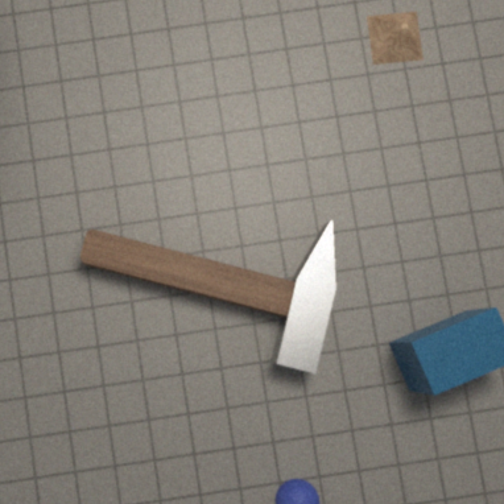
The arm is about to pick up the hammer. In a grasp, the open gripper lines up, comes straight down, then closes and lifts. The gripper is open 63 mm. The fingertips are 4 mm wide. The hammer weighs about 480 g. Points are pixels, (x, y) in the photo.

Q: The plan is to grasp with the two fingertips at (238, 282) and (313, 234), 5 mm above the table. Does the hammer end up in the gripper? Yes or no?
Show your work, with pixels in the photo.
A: Way in: a finger hits the hammer at (326, 229).
Answer: No
